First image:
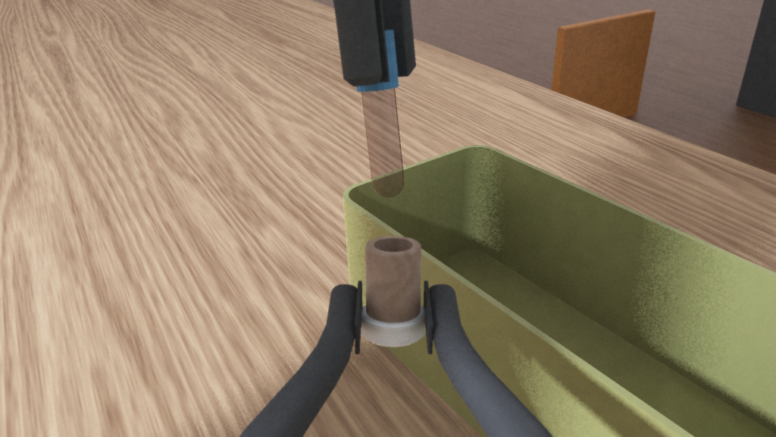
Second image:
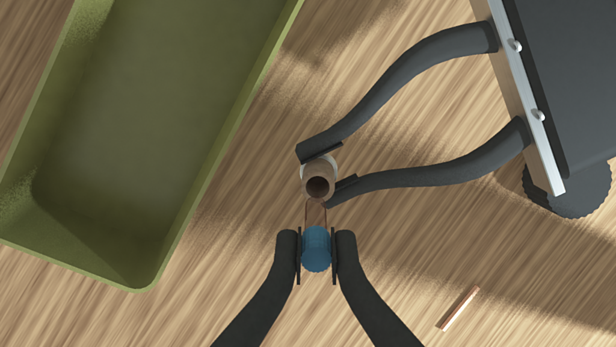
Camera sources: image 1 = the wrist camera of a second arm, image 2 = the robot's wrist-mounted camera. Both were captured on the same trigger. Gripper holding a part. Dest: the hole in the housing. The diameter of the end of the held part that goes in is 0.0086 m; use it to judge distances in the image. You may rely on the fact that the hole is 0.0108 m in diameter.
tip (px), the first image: (389, 196)
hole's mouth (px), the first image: (393, 244)
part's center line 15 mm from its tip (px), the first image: (383, 141)
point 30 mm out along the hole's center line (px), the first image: (393, 134)
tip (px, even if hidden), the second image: (315, 201)
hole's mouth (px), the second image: (317, 187)
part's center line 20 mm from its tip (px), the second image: (315, 226)
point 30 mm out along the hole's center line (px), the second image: (315, 214)
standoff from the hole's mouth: 13.2 mm
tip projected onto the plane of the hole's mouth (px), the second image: (316, 190)
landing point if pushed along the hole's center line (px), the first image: (389, 243)
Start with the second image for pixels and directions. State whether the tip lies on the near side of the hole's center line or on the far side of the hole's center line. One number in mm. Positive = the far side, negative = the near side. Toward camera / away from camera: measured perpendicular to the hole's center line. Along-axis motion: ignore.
1.4
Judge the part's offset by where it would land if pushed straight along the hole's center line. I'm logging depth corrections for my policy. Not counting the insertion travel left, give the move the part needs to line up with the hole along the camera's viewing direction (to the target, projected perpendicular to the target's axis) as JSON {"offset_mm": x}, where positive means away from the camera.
{"offset_mm": -1.4}
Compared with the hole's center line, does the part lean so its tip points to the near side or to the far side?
near side
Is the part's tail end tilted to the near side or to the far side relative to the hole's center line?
far side
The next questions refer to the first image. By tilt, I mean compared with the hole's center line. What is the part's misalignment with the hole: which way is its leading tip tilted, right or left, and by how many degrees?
Right, 6 degrees
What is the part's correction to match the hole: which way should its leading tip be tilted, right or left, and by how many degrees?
Left, 6 degrees
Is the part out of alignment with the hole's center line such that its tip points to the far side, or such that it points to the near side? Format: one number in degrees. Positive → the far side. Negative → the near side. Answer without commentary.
-1
